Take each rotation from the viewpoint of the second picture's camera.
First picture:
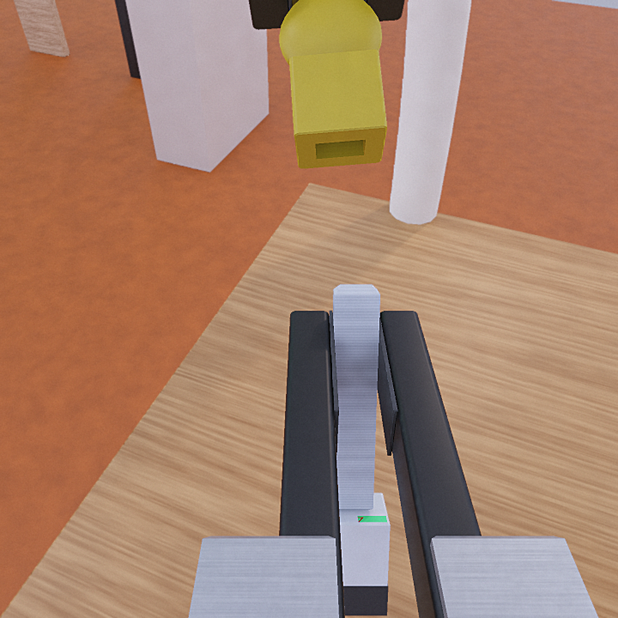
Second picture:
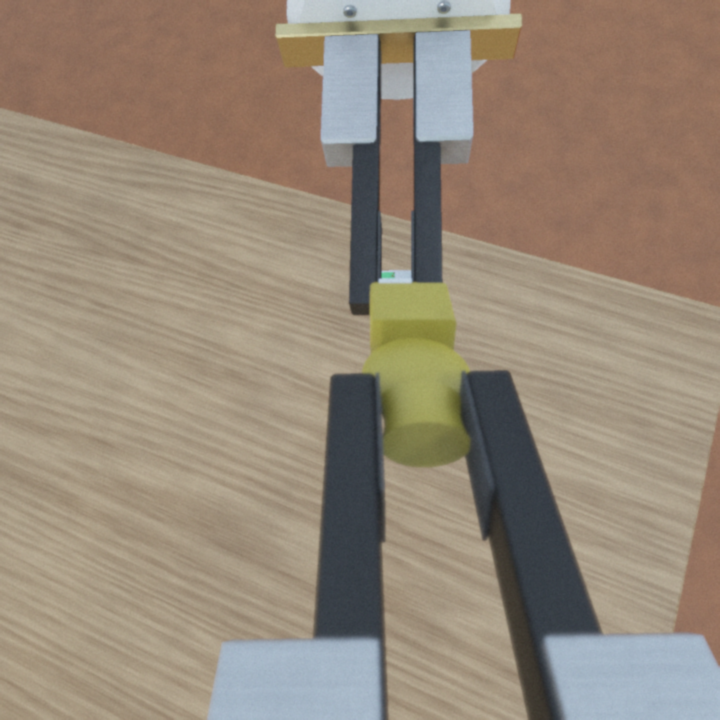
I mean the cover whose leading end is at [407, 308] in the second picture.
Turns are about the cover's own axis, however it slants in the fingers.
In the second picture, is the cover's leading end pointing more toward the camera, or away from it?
away
